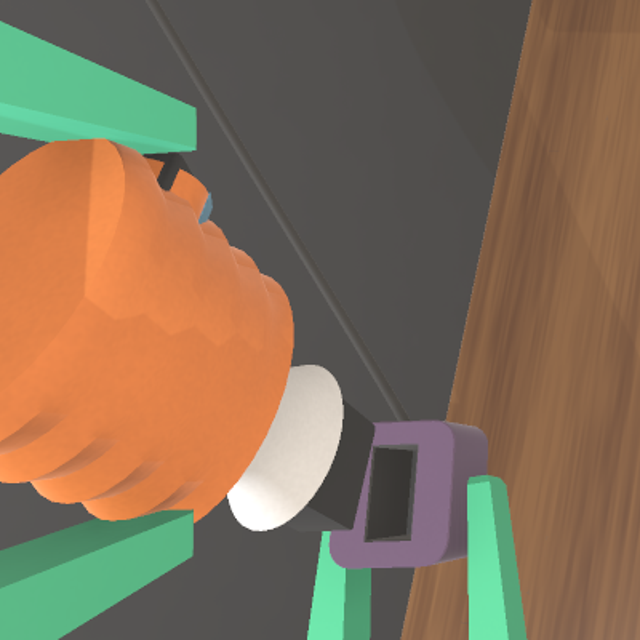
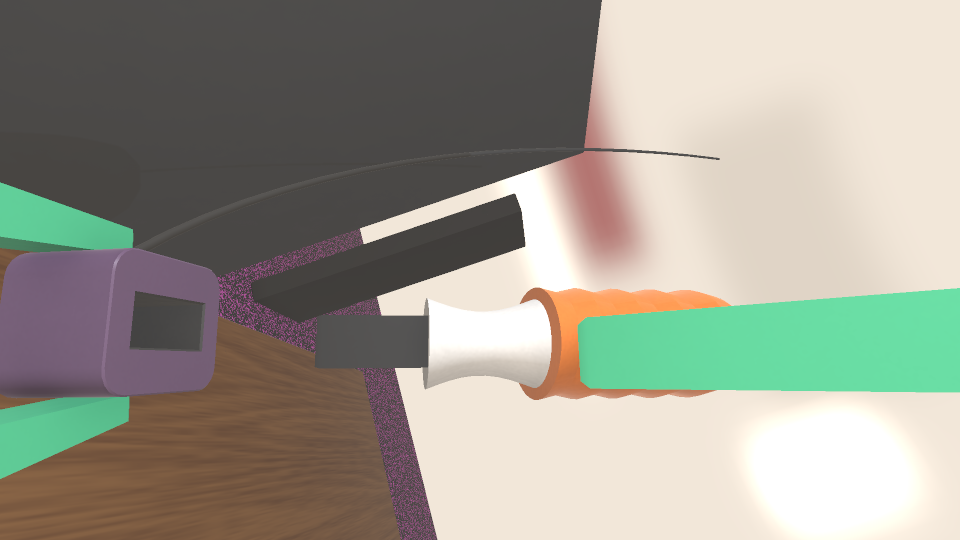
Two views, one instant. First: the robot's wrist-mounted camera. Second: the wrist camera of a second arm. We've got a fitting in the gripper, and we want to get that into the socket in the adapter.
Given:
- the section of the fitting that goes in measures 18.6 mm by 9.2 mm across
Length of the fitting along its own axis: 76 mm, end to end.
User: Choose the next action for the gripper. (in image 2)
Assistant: Tilt the fitting's rear end 15.8 degrees toward the camera, pivoting on its tip. Move the fitting 4.5 mm up in the image and 2.2 mm toward the camera. Then push it straight in.
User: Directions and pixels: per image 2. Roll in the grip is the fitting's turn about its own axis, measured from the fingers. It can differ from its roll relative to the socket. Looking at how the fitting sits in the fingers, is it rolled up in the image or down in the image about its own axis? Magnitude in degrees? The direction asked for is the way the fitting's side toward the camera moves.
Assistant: up, 0.3 degrees
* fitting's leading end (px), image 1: (340, 478)
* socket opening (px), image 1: (391, 492)
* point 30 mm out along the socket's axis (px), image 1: (315, 493)
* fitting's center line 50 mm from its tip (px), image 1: (167, 366)
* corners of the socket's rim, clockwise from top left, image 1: (374, 447), (416, 445), (409, 538), (365, 540)
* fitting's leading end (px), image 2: (322, 343)
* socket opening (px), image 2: (171, 323)
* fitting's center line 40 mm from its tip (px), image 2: (527, 343)
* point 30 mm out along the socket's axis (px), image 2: (319, 319)
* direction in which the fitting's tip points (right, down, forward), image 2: [-0.99, -0.02, -0.15]
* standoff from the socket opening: 29.7 mm
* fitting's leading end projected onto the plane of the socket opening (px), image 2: (178, 346)
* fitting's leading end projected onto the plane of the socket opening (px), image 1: (412, 479)
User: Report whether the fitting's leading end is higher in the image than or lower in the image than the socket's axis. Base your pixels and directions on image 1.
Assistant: higher
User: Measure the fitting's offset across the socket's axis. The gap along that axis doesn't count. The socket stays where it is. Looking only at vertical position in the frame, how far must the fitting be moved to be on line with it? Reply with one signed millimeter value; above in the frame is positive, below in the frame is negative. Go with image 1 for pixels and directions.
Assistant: -2.6 mm
